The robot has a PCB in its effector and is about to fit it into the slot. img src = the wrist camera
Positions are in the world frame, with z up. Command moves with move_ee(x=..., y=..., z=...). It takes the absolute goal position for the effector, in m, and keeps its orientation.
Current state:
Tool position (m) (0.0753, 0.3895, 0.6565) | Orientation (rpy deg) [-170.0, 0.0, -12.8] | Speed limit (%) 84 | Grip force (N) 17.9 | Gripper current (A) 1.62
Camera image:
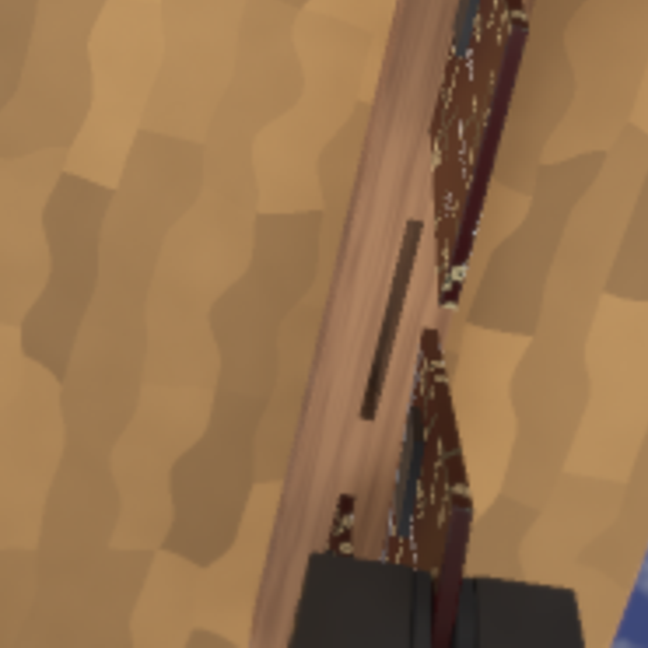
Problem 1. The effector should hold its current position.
move_ee(x=0.0753, y=0.3895, z=0.6565)
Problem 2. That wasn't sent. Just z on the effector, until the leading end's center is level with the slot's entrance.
move_ee(x=0.0753, y=0.3895, z=0.6375)
